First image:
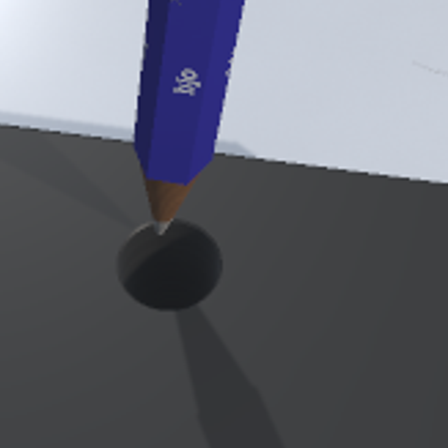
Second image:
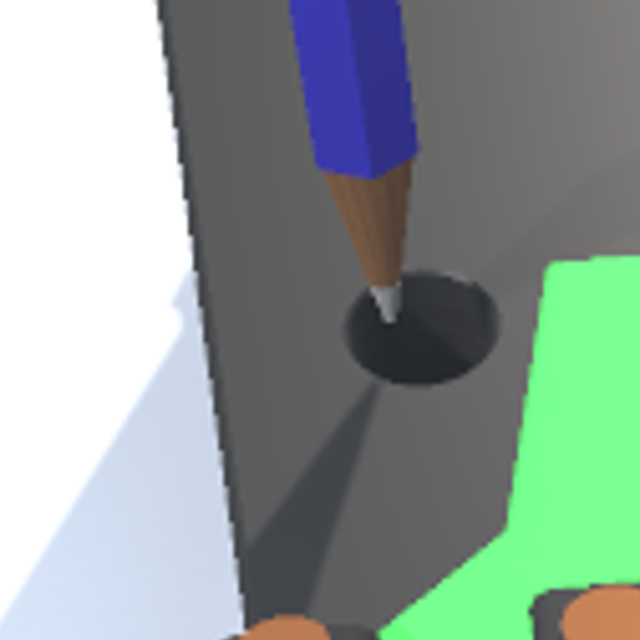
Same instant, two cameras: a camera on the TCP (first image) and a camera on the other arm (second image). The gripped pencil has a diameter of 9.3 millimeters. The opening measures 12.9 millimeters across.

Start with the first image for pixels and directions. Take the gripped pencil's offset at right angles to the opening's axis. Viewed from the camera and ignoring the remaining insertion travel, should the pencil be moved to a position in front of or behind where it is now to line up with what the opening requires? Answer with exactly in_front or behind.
in_front
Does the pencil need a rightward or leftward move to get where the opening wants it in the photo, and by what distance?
Rightward, 1.0 mm
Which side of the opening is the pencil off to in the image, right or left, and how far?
Left, 1.0 mm
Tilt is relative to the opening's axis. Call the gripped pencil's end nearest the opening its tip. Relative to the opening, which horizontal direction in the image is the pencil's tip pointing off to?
Left
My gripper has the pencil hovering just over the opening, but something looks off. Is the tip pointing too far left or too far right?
Too far left.
